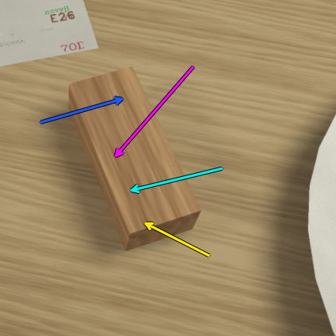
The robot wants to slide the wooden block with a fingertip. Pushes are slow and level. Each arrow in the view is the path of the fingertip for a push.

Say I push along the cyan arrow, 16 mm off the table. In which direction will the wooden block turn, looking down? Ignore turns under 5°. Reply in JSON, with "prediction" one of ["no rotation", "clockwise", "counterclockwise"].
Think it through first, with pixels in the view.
The push goes from (221, 168) to (131, 190).
In the view, it goes mostly left.
The center of mass is at (129, 155).
The push's line passes below the center of mass.
Pushing left, below the center of mass, turns it clockwise.
Answer: {"prediction": "clockwise"}
